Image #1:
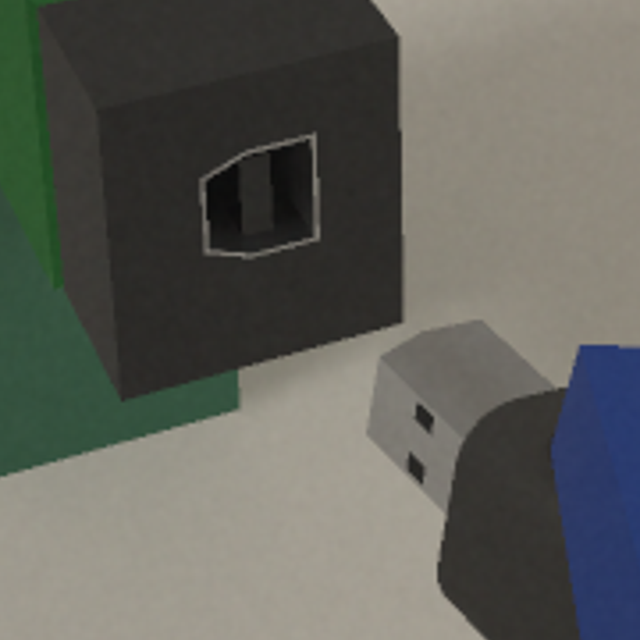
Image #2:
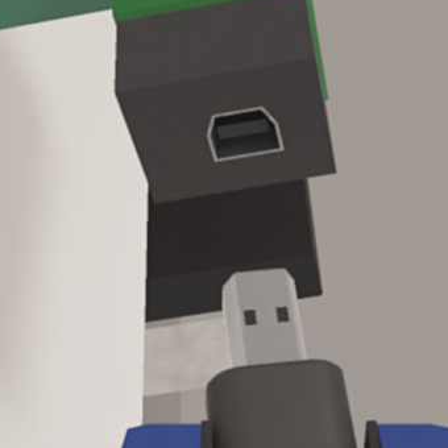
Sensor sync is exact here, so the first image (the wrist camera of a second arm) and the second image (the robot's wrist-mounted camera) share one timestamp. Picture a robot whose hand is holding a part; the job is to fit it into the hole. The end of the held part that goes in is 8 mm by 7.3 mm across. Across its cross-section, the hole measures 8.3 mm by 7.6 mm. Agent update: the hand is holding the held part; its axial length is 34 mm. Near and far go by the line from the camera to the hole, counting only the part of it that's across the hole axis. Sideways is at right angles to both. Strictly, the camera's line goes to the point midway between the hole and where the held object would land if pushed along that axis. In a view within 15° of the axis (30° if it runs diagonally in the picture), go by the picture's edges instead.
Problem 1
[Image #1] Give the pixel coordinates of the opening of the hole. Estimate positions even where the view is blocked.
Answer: (260, 201)

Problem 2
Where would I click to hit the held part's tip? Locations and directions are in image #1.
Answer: (420, 382)

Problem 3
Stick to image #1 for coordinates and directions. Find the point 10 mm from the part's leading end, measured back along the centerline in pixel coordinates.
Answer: (509, 469)

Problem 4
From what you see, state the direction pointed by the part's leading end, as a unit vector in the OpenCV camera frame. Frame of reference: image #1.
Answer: [-0.54, -0.43, 0.72]

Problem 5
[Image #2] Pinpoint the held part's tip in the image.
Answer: (257, 284)

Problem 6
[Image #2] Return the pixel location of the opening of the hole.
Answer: (243, 133)

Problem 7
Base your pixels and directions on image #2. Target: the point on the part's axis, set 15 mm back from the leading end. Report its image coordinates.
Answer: (276, 412)

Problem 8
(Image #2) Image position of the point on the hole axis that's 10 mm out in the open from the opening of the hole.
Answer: (248, 193)

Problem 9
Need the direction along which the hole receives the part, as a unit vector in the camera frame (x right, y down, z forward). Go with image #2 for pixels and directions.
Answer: [-0.04, -0.69, 0.72]

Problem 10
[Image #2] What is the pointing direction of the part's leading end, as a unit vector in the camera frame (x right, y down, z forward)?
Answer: [-0.11, -0.79, 0.60]

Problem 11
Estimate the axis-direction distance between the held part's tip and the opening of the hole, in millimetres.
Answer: 21.3 mm

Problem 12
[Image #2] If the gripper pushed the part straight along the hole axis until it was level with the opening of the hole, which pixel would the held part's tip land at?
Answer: (246, 147)

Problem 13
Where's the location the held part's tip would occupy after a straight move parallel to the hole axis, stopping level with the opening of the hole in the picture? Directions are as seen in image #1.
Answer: (297, 193)

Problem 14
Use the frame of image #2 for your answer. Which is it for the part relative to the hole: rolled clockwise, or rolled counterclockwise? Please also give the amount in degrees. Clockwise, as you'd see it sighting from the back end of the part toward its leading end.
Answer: Clockwise, 12°

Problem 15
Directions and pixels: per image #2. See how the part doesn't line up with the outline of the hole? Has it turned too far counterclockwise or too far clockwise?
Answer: clockwise

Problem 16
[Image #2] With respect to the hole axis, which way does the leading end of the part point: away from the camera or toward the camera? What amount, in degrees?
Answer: Toward, 9°

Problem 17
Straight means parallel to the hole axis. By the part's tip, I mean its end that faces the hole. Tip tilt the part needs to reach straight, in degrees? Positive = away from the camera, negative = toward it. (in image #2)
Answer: +9°

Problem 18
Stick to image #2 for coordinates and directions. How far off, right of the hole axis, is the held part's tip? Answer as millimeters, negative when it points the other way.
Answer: 0.2

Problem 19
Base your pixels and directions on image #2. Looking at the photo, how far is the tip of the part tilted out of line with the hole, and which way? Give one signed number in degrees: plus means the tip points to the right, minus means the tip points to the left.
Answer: -3°

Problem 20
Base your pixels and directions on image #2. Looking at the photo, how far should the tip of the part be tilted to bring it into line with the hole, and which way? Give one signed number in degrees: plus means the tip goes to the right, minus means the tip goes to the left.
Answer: 3°

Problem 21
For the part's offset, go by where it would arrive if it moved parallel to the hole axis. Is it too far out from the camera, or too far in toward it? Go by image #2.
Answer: Too far out from the camera, 2.6 mm.
